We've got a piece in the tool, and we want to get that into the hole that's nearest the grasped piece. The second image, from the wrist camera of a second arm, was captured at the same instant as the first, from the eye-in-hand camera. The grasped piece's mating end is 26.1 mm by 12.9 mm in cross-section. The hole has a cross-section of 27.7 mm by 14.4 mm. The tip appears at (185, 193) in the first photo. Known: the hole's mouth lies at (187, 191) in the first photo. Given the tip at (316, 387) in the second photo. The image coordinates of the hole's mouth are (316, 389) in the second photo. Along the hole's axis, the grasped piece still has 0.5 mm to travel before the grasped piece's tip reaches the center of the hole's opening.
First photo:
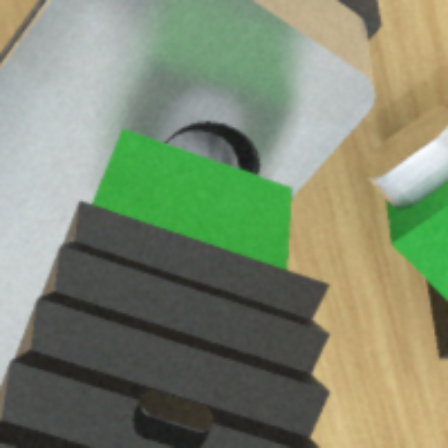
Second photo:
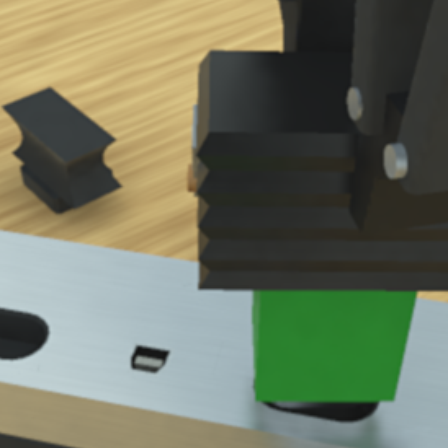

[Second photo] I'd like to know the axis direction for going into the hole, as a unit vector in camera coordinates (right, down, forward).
[0.00, 0.67, 0.74]

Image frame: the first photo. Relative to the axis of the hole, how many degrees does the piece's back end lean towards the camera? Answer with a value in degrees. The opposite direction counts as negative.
+1.9

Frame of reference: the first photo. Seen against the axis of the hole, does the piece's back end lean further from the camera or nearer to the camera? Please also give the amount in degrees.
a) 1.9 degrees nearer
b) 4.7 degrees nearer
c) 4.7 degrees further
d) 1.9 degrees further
a

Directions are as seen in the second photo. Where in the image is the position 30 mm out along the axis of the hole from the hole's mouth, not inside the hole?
(323, 296)

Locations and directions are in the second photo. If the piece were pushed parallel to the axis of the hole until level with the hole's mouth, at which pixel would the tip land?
(316, 389)

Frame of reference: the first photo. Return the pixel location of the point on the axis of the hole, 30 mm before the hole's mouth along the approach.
(157, 335)

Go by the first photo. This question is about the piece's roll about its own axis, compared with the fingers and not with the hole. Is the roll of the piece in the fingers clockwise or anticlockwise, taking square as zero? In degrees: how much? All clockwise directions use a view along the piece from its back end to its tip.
13.5 degrees clockwise

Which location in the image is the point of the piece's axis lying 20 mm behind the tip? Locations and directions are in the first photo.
(164, 278)

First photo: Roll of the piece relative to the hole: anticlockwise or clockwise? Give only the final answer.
Anticlockwise

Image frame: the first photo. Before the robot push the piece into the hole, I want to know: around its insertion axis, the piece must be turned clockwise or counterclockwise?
Clockwise

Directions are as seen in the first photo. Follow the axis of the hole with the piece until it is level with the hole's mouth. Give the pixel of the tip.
(186, 191)

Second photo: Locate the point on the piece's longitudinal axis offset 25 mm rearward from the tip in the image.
(325, 309)
